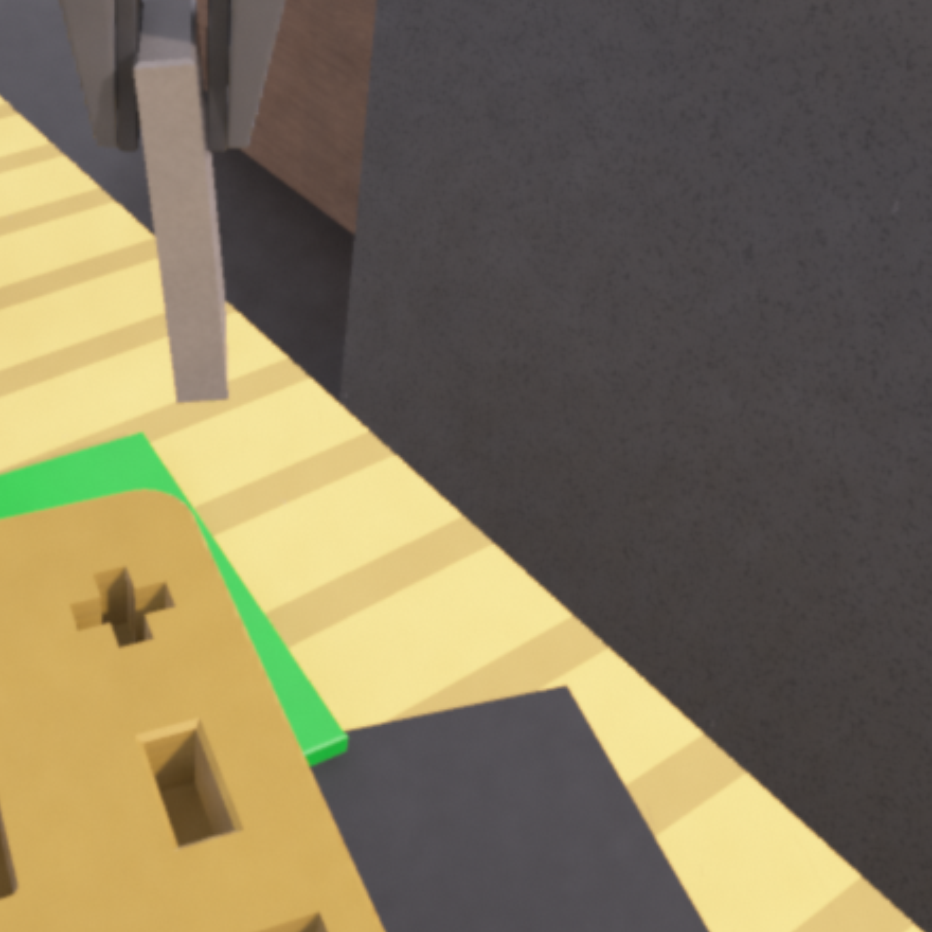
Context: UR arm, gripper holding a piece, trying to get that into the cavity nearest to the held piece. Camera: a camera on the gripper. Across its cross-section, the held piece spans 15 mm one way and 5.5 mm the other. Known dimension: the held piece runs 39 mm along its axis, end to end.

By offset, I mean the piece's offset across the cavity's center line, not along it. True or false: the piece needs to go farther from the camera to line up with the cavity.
True
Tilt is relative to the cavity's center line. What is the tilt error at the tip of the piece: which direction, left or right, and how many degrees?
Right, 6°
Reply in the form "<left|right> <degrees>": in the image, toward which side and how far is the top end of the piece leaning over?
left 6
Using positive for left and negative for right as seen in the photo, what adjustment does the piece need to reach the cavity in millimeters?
+1.2 mm
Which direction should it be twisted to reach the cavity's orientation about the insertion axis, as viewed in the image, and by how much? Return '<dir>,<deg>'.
counterclockwise,19
